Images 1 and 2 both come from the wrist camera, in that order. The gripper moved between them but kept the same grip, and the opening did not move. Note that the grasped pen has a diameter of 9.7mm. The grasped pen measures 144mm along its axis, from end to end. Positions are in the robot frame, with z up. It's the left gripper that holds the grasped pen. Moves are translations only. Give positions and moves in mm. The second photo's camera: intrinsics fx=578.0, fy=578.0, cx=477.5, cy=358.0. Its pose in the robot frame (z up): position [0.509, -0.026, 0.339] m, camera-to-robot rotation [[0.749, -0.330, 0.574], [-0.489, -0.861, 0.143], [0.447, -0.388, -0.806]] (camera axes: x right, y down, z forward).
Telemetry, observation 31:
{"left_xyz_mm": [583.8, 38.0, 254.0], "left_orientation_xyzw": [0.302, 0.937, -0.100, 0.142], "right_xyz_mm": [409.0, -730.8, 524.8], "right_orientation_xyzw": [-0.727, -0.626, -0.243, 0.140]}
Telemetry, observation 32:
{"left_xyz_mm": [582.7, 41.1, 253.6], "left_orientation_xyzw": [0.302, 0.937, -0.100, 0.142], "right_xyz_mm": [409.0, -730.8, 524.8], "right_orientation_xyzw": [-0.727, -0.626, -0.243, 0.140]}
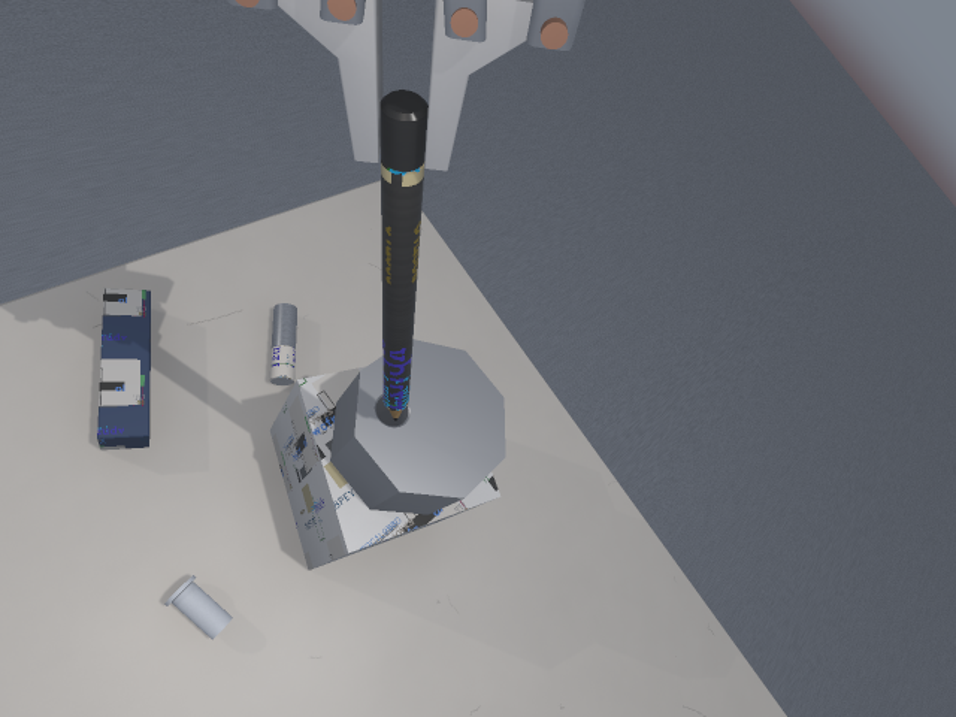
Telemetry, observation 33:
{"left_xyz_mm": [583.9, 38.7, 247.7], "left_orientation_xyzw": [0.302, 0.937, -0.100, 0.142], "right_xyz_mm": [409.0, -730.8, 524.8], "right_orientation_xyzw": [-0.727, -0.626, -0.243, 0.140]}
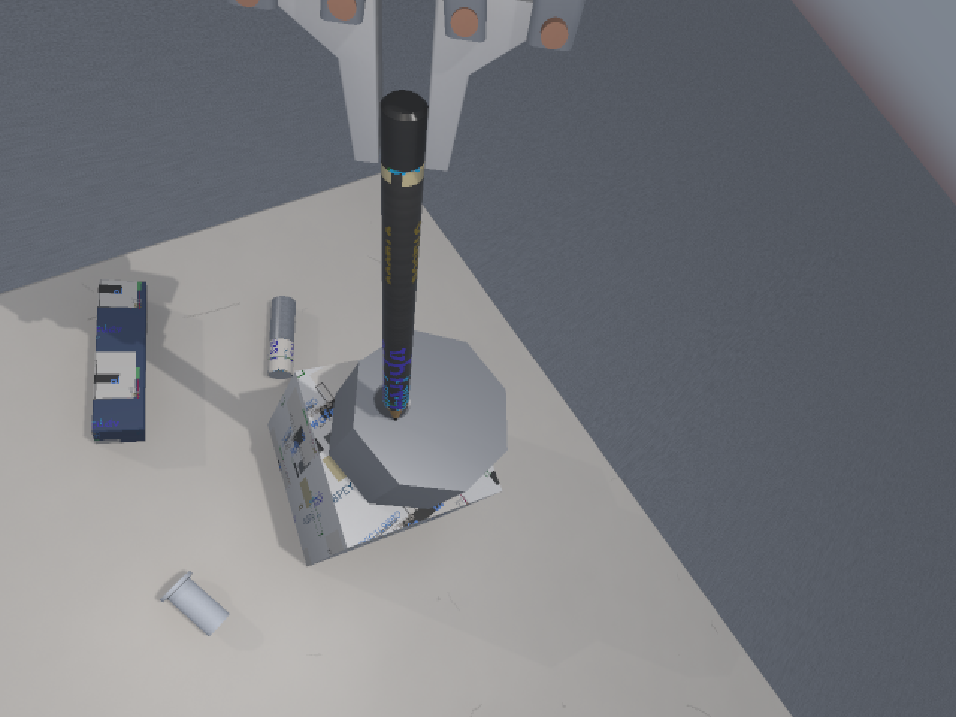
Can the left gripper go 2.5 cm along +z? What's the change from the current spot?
[0.0, 0.0, 25.0]
